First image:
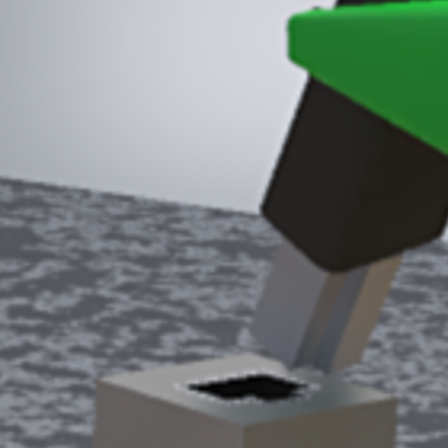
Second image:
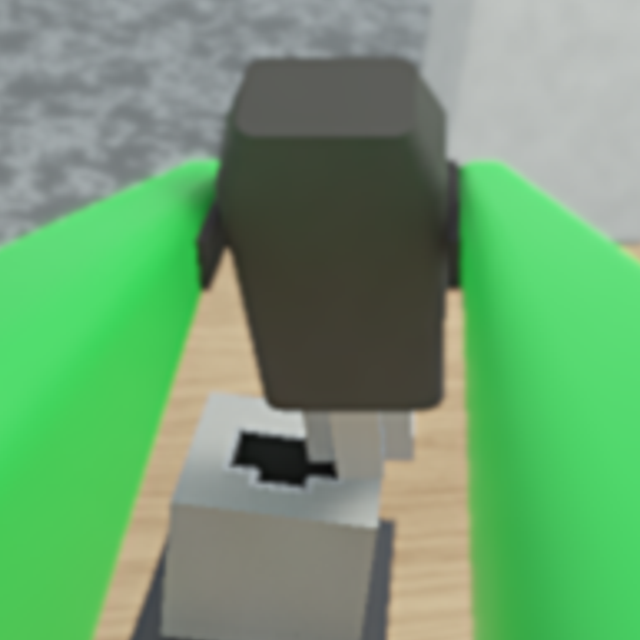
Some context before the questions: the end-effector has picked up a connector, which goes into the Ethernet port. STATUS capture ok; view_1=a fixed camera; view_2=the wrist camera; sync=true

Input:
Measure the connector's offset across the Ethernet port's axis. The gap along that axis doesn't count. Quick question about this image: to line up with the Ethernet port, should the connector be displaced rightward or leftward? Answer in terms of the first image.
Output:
It should be displaced leftward.
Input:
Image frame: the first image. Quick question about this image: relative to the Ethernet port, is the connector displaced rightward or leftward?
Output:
It's displaced rightward.
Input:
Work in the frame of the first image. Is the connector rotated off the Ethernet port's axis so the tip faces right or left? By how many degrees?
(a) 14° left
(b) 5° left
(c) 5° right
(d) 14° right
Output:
a
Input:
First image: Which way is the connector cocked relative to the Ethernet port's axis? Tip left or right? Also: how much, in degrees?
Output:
14° left
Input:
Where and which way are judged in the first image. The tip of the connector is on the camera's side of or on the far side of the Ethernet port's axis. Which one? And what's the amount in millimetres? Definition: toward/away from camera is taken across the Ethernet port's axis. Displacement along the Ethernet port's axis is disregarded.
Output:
6 mm to the far side
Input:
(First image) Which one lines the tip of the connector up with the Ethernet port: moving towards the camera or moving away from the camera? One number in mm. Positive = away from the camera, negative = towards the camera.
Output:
-6
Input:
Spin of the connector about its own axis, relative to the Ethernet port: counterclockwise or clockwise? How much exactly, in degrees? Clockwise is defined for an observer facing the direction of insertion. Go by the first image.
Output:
3° counterclockwise
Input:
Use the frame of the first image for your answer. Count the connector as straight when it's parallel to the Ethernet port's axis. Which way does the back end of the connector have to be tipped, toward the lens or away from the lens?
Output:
Away from the lens
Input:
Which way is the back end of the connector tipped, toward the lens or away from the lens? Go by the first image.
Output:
Toward the lens
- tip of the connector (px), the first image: (306,338)
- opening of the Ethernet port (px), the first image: (246,387)
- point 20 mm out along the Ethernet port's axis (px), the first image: (257,191)
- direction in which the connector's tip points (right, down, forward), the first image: [-0.26, 0.84, 0.47]
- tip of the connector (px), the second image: (363,434)
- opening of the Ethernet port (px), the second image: (287,454)
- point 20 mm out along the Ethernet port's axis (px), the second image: (304,301)
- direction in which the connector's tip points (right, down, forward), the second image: [0.00, 0.65, 0.76]
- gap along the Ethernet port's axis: 4 mm
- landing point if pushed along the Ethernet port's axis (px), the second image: (359,464)
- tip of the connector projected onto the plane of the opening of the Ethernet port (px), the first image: (304,377)
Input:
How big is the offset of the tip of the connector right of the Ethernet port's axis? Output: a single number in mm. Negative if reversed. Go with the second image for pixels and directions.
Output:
8
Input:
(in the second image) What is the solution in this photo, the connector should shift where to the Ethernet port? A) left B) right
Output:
A
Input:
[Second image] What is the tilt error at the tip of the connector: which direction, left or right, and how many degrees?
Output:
Right, 8°
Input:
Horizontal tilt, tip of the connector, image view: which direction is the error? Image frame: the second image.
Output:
Right
